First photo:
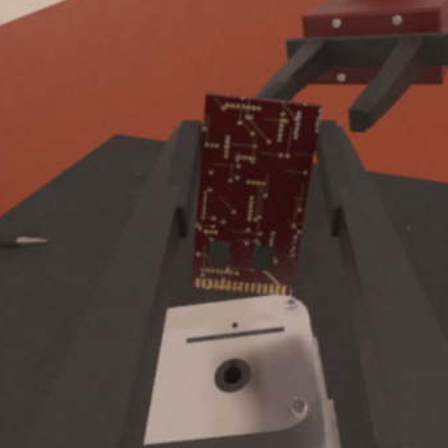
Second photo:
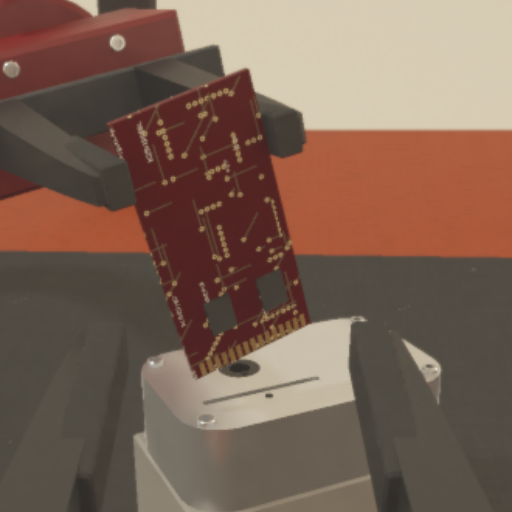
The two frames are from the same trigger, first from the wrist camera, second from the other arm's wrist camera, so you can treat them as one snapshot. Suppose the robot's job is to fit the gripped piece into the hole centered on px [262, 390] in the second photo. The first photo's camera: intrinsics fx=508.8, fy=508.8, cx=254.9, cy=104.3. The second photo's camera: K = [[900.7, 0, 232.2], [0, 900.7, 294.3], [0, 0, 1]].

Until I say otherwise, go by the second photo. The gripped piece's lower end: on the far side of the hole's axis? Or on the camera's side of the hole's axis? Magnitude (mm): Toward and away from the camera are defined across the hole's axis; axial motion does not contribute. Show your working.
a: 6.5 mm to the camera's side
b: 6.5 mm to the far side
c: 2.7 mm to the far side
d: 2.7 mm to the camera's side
The second photo: lower end at (253, 350), hole at (262, 390)
The first photo: lower end at (241, 290), hole at (234, 335)
Let g be the gap along the axis, d the offset away from the second photo's camera, and s the offset to the right in the second photo
s ≈ -2.3 mm
In the second photo it looks 9.7 mm out along the axis: 0.89 g + 0.46 d = 9.7
In the first photo it looks 12.1 mm out along the axis: 0.67 g - 0.56 d + 0.49 s = 12.1
Solving: g = 14.3 mm, d = -6.5 mm
Answer: a
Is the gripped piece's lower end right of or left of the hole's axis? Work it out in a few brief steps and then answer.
Lower end at (253, 350), hole at (262, 390)
Gap along the axis ≈ 14.3 mm
Pushed straight in, it lands at (253, 402)
Its miss has a component of 9.0 px left
Scale that way ≈ 3.91 px/mm
Offset = 9.0 / 3.91 = 2.3 mm
Answer: left
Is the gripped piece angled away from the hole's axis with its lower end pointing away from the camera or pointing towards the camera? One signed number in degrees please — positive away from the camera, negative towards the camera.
11
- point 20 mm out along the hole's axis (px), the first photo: (222, 290)
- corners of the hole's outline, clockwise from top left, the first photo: (186, 338), (283, 326), (284, 331), (185, 343)
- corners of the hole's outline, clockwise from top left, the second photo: (201, 401), (316, 376), (320, 379), (204, 405)
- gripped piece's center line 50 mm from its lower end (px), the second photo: (200, 169)
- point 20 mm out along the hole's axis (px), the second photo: (261, 318)
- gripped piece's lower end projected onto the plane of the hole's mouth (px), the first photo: (249, 321)
